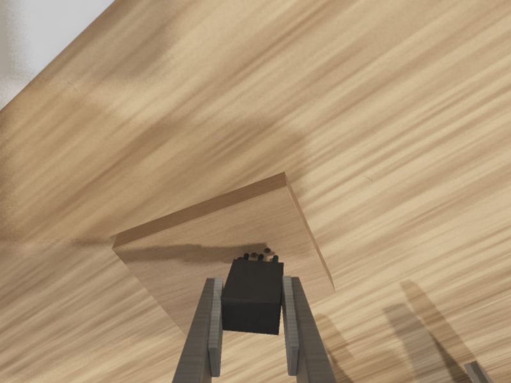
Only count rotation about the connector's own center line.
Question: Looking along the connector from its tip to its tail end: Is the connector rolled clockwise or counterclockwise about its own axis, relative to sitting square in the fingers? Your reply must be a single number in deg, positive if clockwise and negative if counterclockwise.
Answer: -1
